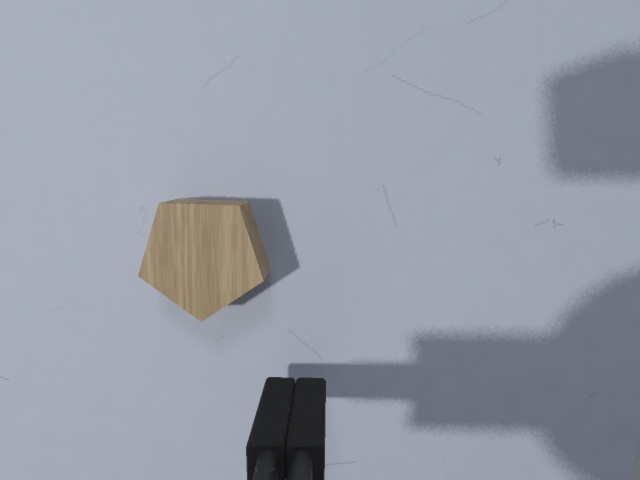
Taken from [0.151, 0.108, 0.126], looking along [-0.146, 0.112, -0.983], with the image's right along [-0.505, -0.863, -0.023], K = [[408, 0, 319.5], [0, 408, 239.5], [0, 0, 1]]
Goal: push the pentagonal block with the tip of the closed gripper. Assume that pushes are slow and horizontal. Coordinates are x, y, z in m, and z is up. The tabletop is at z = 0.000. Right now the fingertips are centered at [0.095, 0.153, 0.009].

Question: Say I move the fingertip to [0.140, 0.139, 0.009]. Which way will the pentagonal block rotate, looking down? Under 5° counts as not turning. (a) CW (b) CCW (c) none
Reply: b
